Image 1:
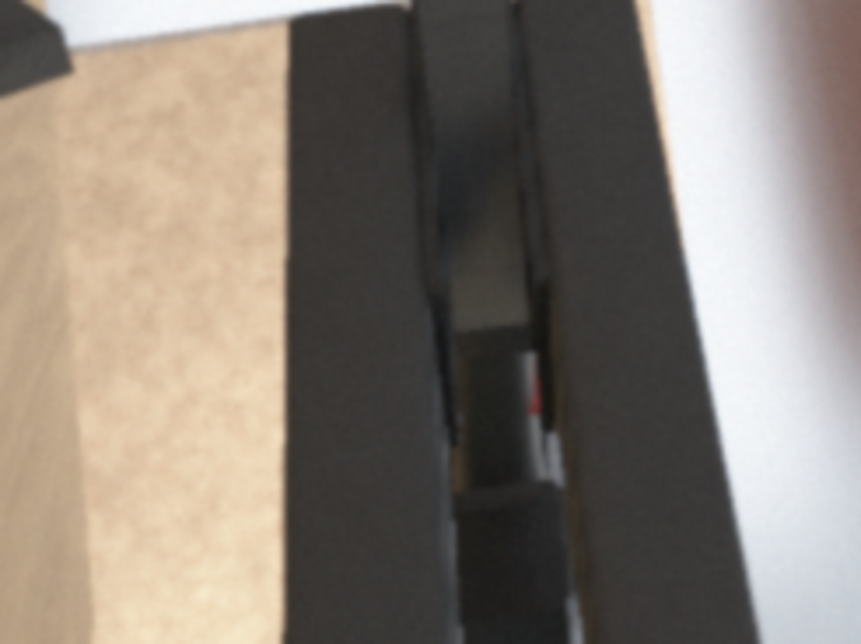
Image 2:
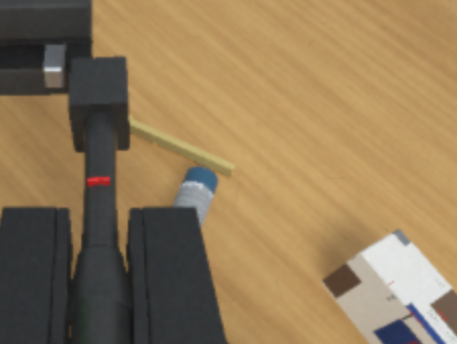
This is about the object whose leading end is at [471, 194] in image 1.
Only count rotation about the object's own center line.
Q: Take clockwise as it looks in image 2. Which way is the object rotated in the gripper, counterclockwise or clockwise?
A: Counterclockwise
